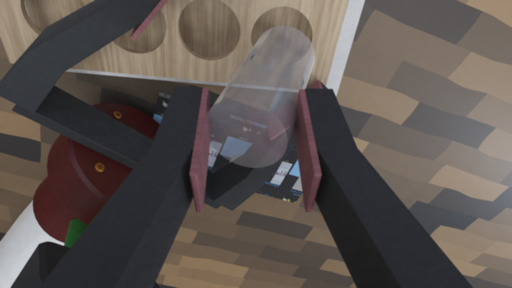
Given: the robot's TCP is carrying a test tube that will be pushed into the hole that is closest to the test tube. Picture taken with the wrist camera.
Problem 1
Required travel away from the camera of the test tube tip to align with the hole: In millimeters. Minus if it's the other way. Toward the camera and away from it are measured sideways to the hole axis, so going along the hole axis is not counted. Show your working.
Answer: Tip at (284, 55), hole at (281, 38)
Gap along the axis ≈ 15.3 mm
Pushed straight in, it lands at (281, 42)
Its miss has a component of 4.0 px away from the camera
Scale that way ≈ 2.0 px/mm
Offset = 4.0 / 2.0 = 2.0 mm
=> -2.0

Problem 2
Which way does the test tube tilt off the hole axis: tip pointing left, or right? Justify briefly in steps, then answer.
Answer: Tip at (284, 55)
50 mm back along its center line: (253, 117)
If it were straight, that would be at (298, 116)
The difference has a component of 43.7 px left
At about 3.0 px/mm, that's 43.7 / 3.0 = 14.6 mm
Its back end leans asin(14.6 / 50) = 17° that way, so its tip points right
=> Right
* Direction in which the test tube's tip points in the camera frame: [0.28, -0.62, 0.74]
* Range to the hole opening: 16.8 cm
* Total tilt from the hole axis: 17°
